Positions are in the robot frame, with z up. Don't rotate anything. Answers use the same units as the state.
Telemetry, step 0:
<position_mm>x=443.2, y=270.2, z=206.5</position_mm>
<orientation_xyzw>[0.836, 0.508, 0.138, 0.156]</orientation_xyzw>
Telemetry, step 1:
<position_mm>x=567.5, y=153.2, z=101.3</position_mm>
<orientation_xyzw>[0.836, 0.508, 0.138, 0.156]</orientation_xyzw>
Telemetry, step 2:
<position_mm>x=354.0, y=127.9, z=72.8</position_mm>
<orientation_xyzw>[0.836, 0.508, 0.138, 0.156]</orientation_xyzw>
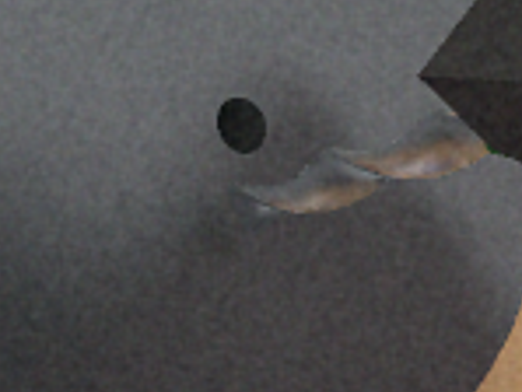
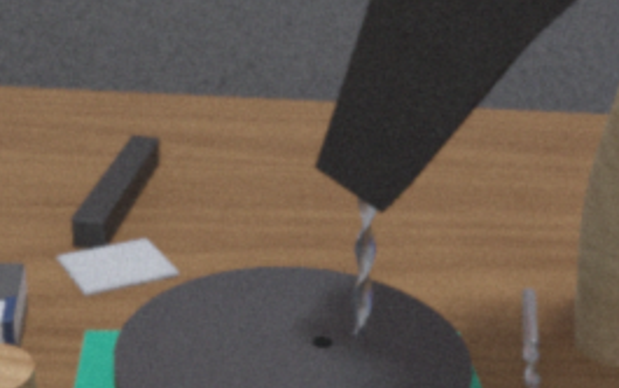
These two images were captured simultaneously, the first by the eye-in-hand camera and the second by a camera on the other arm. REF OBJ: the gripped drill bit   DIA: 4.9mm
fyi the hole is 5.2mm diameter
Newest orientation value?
[0.836, 0.508, 0.138, 0.156]

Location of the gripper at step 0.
x=443.2, y=270.2, z=206.5

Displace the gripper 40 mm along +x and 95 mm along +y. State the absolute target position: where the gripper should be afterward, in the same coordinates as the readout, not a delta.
x=394.0, y=222.9, z=72.8

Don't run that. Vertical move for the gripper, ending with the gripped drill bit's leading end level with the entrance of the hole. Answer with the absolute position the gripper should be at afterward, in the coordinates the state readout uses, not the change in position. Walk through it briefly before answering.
Now at x=354.0, y=127.9, z=72.8
Move by x=0.0, y=0.0, z=-2.7
x: 354.0 + 0.0 = 354.0
y: 127.9 + 0.0 = 127.9
z: 72.8 - 2.7 = 70.1
=> x=354.0, y=127.9, z=70.1
